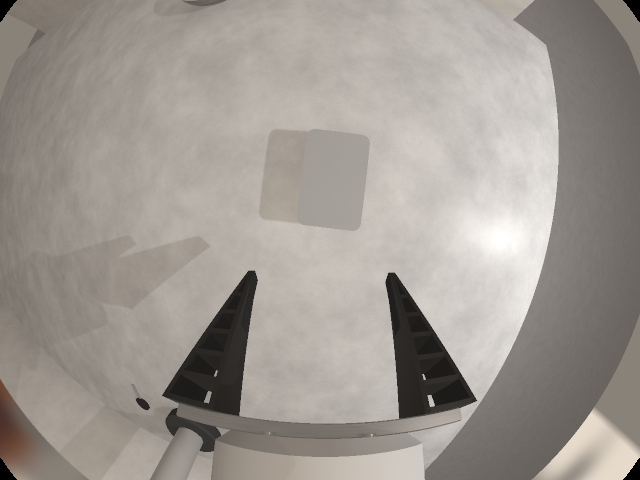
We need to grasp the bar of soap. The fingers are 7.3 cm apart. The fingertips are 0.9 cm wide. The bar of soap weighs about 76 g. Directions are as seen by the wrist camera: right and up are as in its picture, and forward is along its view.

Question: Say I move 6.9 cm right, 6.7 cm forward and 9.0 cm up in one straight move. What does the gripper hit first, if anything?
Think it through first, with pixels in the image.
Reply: Path of the gripper's tip: (321, 277) to (398, 161)
Height above the table: 8.8 cm to 0.9 cm
After 10.5 cm, a finger hits the bar of soap at (343, 179).
Answer: The bar of soap

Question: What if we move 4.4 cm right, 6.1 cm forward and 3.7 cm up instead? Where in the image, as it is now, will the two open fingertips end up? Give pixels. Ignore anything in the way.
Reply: (329, 218) and (415, 220)

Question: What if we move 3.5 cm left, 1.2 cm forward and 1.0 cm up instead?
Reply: (209, 255) and (323, 258)

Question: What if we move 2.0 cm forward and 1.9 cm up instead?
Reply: (264, 241) and (378, 242)

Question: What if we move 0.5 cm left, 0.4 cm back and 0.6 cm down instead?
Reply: (246, 286) and (379, 289)

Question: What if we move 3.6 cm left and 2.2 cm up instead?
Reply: (199, 236) and (322, 237)

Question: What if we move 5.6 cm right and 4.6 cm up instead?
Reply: (356, 192) and (467, 199)

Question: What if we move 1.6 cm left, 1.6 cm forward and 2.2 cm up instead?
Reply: (238, 236) and (354, 238)
